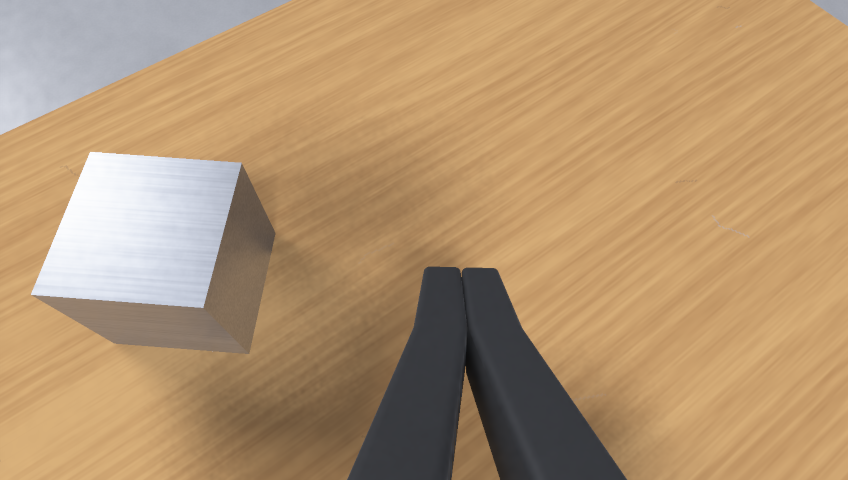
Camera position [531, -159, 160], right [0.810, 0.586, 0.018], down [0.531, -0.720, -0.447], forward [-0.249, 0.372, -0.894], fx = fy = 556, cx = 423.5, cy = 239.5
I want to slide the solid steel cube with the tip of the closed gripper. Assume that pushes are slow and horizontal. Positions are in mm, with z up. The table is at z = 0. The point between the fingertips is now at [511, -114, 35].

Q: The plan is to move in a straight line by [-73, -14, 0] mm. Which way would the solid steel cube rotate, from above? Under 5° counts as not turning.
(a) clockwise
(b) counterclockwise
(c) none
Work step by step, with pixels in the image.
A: The push goes from [460, 291] to [200, 179].
In the image, it goes mostly left.
The center of mass is at [174, 258]. Projected to the push's height, it's at [150, 232].
The push's line passes above the center of mass.
Pushing left, above the center of mass, turns it counterclockwise.
Answer: b

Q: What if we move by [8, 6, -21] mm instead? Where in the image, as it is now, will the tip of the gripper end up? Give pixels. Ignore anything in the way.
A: [489, 320]

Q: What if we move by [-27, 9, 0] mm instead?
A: [391, 207]
